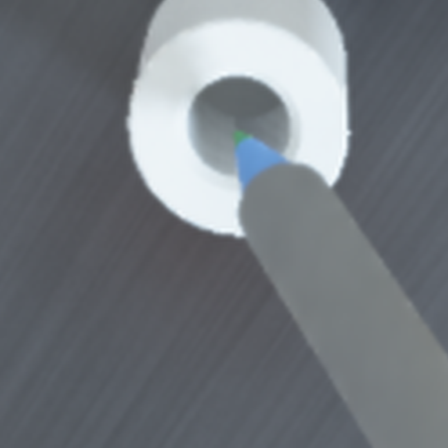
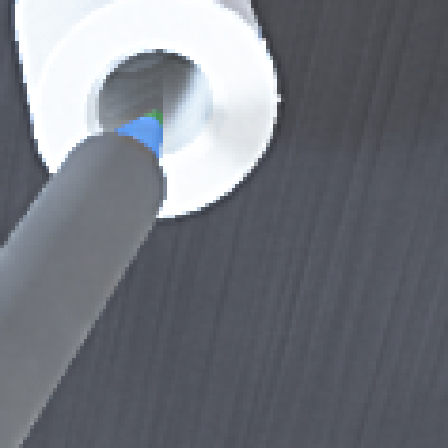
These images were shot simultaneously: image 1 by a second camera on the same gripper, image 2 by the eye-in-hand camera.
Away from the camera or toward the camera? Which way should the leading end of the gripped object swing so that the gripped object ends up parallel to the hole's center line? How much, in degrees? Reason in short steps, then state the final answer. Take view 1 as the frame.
Leading end at [237, 134]
50 mm back along its center line: [399, 384]
If it were straight, that would be at [220, 311]
The difference has a component of 66.1 px away from the camera
At about 10.88 px/mm, that's 66.1 / 10.88 = 6.1 mm
Its back end leans asin(6.1 / 50) = 7° that way, so its leading end points toward the camera
=> away, 7°

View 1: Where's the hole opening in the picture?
[238, 130]

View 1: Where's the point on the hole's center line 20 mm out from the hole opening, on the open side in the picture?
[232, 192]

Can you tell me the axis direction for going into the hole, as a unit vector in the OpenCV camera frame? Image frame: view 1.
[-0.06, -0.48, 0.87]

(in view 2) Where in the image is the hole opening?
[156, 109]

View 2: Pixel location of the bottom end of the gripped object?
[157, 115]

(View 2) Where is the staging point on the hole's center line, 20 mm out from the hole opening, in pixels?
[181, 200]

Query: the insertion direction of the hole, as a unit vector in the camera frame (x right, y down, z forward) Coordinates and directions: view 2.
[0.00, -0.56, 0.83]

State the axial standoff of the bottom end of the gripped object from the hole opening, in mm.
1.4 mm

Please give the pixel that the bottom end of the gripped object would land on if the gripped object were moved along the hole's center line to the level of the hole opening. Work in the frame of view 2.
[156, 109]

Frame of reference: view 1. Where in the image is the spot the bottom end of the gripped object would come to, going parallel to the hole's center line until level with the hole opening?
[238, 130]
